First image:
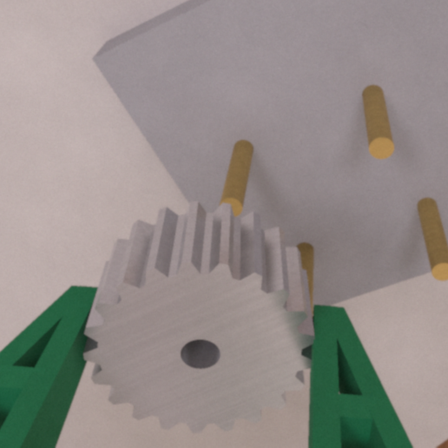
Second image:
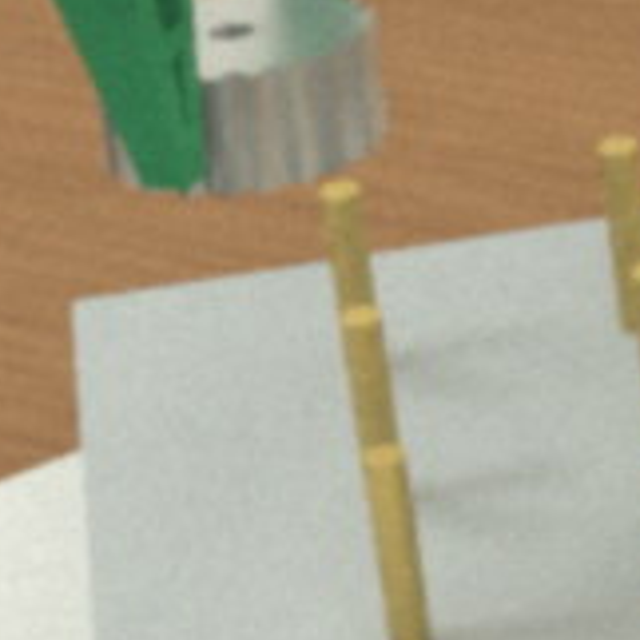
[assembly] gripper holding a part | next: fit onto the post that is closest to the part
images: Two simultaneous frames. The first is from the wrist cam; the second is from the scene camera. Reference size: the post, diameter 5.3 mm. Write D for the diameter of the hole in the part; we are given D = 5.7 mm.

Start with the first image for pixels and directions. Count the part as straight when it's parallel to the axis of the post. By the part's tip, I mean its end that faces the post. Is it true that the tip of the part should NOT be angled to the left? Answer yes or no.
yes
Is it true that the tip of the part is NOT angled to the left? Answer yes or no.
no
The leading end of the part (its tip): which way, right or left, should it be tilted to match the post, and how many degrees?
Right, 5.6°
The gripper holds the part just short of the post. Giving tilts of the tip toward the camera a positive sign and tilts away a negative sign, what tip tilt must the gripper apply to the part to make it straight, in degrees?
+2.4°
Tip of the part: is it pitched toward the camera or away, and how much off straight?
Away, 2.4°
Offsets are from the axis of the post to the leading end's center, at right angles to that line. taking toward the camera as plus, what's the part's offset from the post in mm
+12.4 mm
